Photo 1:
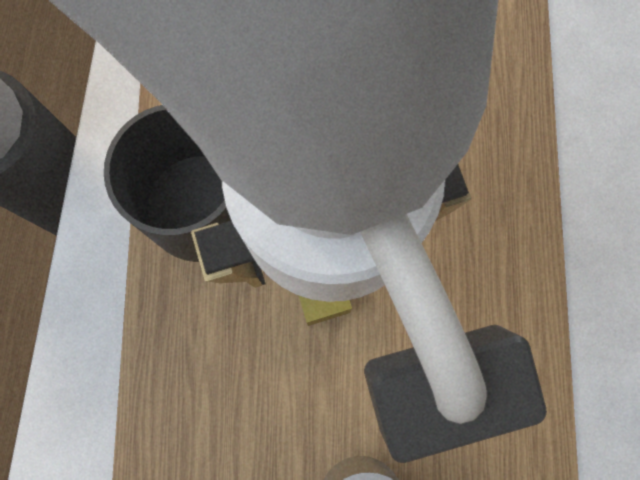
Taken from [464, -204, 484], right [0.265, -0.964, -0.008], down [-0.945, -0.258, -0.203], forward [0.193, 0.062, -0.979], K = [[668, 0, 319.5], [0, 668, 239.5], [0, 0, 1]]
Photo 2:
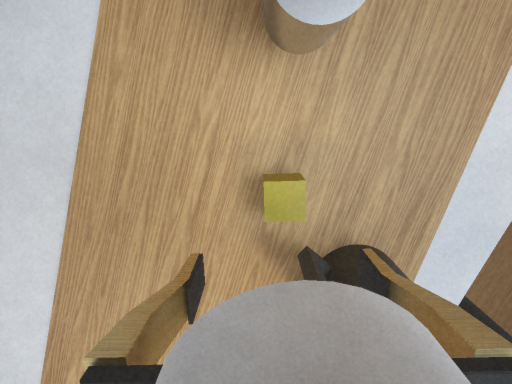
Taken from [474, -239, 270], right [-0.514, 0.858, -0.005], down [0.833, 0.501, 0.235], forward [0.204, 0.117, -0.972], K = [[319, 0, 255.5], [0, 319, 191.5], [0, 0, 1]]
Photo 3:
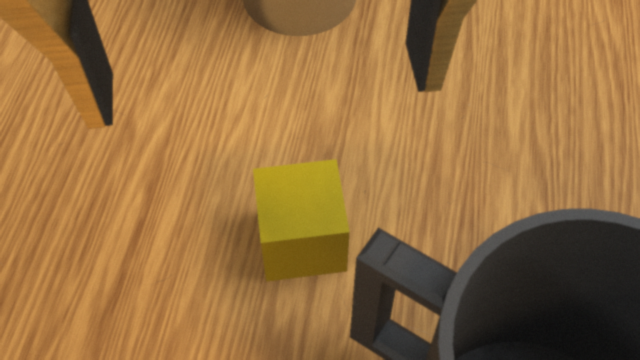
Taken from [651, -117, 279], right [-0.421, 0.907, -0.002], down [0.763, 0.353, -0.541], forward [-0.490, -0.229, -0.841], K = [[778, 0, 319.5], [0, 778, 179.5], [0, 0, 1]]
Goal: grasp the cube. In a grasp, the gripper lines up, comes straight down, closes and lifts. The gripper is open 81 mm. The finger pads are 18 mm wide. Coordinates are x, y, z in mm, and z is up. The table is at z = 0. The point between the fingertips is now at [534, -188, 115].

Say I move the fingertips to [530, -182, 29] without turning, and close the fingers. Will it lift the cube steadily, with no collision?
Yes.

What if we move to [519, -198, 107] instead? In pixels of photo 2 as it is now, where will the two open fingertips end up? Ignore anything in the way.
[204, 231] and [354, 227]

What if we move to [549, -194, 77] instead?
[194, 254] and [318, 251]

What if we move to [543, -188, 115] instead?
[196, 281] and [348, 277]

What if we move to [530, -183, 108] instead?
[217, 259] and [365, 256]

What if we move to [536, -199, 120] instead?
[181, 265] and [339, 261]

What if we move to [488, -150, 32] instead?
[293, 194] and [399, 191]

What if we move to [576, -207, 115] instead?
[136, 311] and [283, 308]

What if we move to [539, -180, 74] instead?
[222, 250] and [344, 247]
